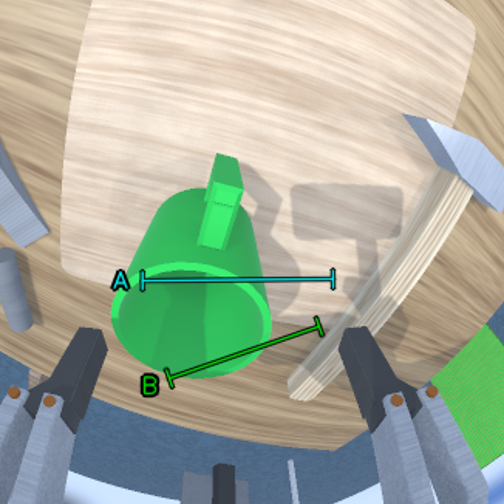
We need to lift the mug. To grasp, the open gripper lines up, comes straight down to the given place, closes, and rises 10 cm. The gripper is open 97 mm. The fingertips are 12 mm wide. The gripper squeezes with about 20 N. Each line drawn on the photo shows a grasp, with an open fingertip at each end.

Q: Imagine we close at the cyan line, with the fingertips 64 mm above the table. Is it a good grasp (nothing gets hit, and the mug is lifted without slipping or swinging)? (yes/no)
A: no
